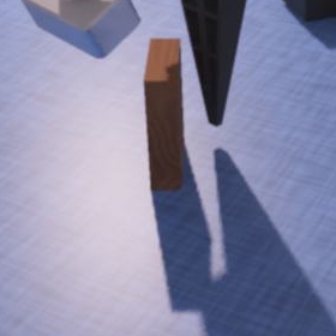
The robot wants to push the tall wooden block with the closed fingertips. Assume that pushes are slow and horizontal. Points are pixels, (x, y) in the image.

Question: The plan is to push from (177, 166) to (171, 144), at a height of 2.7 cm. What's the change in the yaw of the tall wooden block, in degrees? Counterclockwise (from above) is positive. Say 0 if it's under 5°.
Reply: 0
